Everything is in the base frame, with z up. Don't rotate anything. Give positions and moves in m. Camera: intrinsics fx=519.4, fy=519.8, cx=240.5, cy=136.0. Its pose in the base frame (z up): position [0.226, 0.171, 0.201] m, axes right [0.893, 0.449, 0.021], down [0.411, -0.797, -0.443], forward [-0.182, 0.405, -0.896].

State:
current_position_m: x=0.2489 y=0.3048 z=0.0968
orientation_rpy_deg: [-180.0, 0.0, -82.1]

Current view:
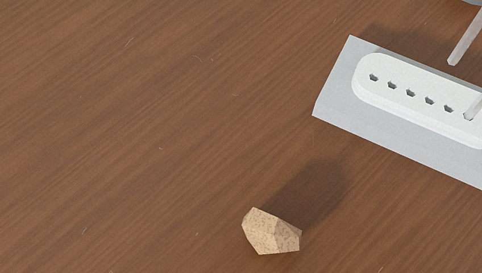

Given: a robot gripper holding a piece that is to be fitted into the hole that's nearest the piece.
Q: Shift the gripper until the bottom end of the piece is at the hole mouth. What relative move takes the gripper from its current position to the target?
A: x=0.0008 y=-0.0026 z=-0.0232
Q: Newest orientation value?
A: [-180.0, 0.0, -82.1]
